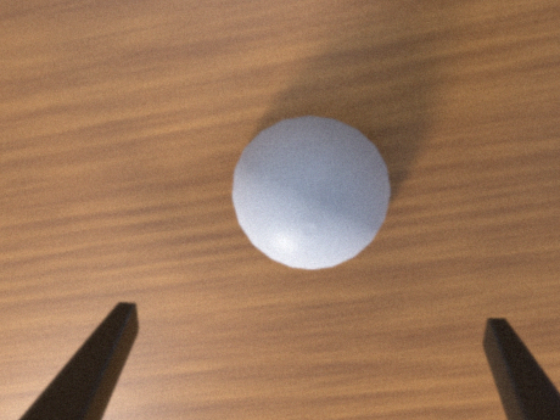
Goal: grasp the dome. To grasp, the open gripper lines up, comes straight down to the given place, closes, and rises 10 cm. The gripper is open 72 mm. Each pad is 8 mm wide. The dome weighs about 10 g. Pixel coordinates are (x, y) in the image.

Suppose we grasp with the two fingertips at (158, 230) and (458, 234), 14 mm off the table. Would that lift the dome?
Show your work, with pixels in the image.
Way in: clear.
The fingers overlap it by 6 mm from their tips.
They meet a corner or a slope.
That's too steep for friction to hold.
Answer: No.
